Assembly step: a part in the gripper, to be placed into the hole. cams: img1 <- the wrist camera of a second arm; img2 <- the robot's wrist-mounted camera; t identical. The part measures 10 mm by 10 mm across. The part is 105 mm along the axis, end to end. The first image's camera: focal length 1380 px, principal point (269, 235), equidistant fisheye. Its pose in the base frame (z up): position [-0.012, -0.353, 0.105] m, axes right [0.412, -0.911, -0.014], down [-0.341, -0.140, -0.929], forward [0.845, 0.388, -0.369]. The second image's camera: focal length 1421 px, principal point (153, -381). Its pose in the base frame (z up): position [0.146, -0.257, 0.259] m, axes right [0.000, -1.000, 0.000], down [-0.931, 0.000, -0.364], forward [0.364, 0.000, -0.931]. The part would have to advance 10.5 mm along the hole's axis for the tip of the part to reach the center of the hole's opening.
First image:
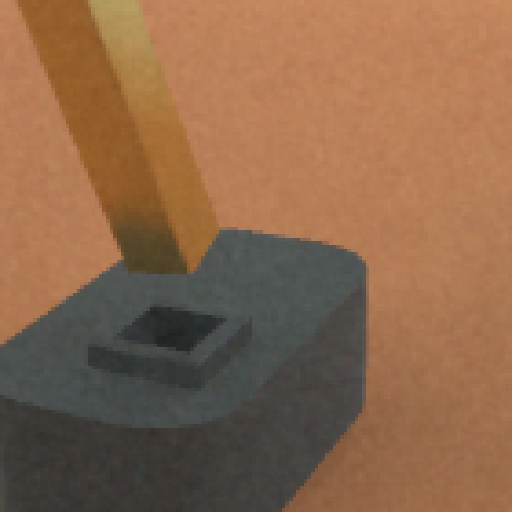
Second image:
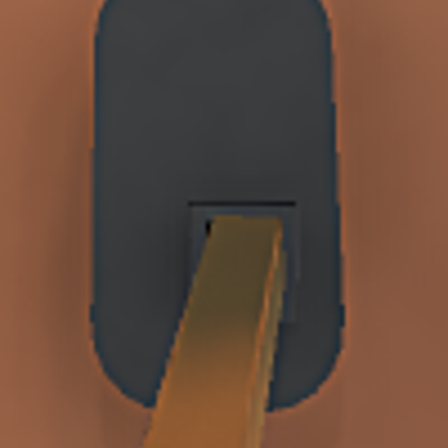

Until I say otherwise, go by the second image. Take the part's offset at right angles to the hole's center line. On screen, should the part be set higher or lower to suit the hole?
lower

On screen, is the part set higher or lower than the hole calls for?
higher

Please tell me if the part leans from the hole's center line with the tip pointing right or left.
Right

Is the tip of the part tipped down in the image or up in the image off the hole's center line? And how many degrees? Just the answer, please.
Up, 18 deg

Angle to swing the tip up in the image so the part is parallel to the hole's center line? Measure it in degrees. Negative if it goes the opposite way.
-18

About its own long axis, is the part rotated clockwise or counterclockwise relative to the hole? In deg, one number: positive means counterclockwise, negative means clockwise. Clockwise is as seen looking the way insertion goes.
0
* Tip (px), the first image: (174, 249)
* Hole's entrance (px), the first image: (170, 327)
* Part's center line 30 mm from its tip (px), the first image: (98, 54)
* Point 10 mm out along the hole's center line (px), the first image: (167, 258)
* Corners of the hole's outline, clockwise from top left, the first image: (112, 337), (154, 304), (227, 318), (189, 352)
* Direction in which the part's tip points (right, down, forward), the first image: [0.27, 0.79, 0.54]
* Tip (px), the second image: (248, 252)
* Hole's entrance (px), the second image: (243, 262)
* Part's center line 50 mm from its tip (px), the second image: (209, 426)
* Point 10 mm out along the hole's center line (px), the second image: (248, 266)
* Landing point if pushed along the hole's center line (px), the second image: (243, 248)
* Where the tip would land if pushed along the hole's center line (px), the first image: (177, 322)

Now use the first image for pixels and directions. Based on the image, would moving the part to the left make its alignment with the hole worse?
No

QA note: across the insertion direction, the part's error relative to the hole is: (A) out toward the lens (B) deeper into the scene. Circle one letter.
B

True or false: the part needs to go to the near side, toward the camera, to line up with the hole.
True
